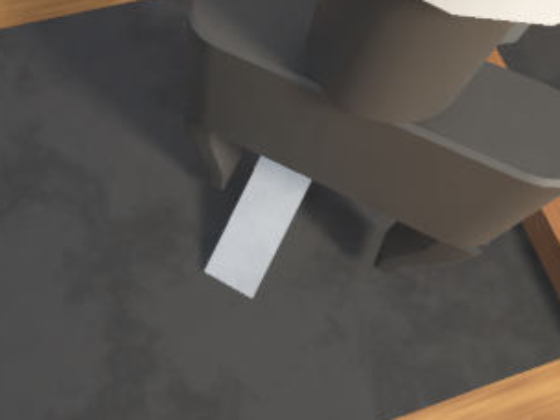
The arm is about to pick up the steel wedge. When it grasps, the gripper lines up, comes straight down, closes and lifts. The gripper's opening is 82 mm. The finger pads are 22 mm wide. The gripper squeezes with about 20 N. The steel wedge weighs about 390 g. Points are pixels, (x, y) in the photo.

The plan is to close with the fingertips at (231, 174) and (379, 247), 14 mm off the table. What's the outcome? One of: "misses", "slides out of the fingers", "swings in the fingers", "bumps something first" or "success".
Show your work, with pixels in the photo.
Way in: clear.
The fingers overlap it by 24 mm from their tips.
Width at the pads: 27 mm
Once gripped, the pads press on it head-on.
Weight: about 390 g
Center of mass: (273, 196), 2 mm horizontally from the middle of where it's gripped
The pads can hold that.
Answer: success
